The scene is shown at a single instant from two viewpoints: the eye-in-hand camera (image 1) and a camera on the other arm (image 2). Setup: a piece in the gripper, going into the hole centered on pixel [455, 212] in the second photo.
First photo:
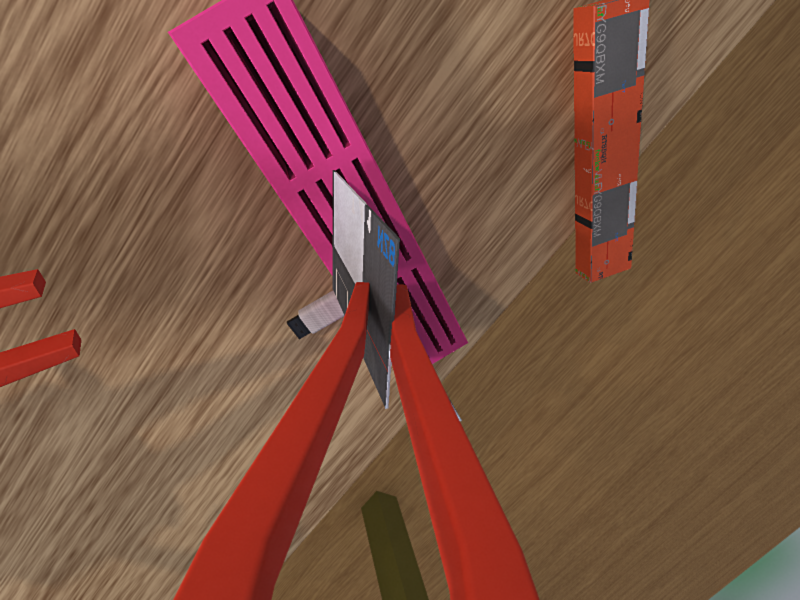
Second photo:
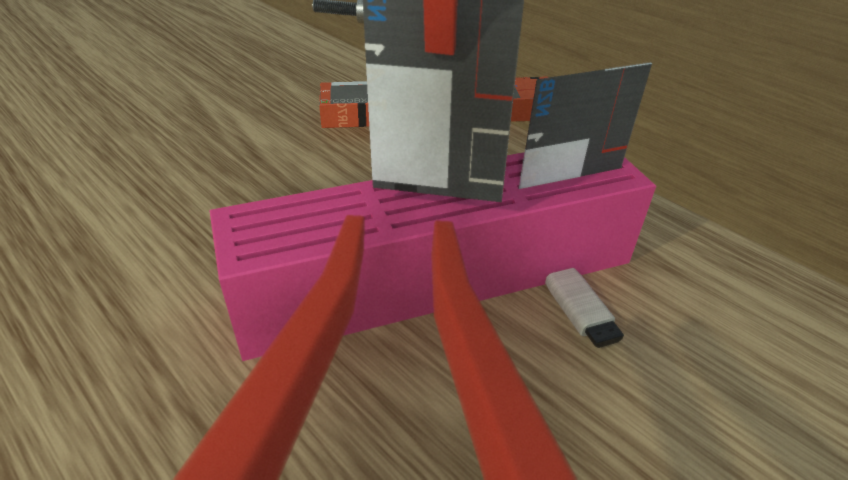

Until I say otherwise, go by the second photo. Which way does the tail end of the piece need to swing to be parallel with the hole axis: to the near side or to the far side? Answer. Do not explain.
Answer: near side
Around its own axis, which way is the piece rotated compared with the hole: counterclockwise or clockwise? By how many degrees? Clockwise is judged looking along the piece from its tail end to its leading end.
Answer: clockwise, 31°
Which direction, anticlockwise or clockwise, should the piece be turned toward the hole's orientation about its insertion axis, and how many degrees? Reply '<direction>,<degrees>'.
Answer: anticlockwise,31
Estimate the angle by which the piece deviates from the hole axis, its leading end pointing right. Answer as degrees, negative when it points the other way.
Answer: 1
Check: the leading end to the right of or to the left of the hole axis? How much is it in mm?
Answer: left, 8.3 mm
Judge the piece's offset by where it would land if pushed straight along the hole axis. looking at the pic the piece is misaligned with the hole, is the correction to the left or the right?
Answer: to the right
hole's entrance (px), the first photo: (333, 242)
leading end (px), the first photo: (333, 233)
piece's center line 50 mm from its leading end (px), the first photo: (360, 279)
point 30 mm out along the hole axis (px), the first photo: (344, 269)
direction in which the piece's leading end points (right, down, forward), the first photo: [-0.31, -0.44, 0.84]
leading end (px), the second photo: (436, 194)
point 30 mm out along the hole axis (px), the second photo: (459, 152)
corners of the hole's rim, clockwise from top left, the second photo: (391, 223), (513, 198), (516, 202), (393, 228)
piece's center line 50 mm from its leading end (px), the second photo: (439, 79)
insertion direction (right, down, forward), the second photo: [-0.03, 0.75, 0.66]
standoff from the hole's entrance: 9.4 mm
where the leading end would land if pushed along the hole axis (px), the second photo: (435, 212)
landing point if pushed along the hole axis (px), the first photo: (330, 225)
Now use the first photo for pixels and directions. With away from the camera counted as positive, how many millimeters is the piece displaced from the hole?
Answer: -8.2 mm
